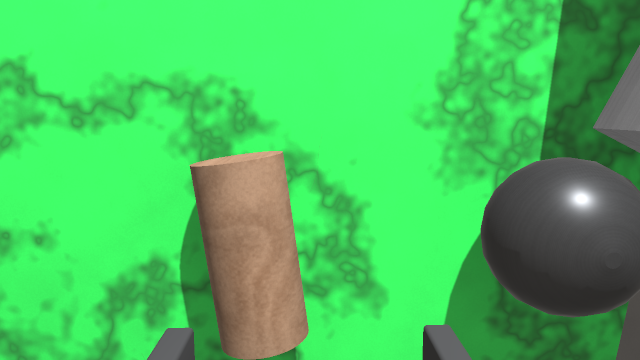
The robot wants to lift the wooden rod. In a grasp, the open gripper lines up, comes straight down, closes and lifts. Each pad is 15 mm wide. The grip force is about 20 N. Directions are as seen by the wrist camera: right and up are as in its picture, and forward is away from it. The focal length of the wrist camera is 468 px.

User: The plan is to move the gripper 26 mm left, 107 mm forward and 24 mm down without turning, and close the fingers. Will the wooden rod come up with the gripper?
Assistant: Yes

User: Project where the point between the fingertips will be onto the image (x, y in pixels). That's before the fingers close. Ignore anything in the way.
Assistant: (259, 321)
